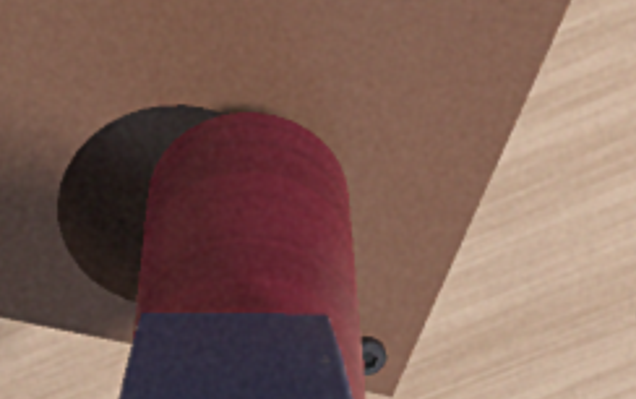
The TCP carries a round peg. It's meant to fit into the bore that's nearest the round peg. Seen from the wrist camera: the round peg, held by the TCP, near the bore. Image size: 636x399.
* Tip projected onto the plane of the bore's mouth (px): (247, 189)
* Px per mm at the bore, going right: 9.4
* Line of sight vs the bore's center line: 31°
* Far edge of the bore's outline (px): (187, 306)

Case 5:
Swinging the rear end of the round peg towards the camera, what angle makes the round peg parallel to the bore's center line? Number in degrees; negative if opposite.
-1

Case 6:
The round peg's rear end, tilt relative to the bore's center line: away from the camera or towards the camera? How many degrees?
1° towards
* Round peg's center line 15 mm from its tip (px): (247, 271)
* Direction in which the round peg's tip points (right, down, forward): [0.01, -0.63, 0.78]
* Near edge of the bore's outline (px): (159, 105)

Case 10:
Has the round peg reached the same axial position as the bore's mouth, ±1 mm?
Yes
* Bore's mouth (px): (174, 210)
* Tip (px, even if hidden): (248, 193)

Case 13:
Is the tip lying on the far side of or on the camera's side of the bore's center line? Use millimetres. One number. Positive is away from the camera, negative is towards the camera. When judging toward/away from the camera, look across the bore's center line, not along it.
-1.5

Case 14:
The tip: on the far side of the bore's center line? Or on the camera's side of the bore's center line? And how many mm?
1.5 mm to the camera's side

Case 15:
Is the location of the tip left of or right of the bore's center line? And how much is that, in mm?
8.0 mm right

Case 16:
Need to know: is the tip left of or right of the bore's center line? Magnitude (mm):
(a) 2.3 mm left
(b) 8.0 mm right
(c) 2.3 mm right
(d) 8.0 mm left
b

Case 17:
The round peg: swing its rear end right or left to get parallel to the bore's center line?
Right

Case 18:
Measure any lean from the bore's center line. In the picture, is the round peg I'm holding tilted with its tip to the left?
No
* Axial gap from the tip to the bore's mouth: 0.9 mm
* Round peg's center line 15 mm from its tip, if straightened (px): (261, 271)
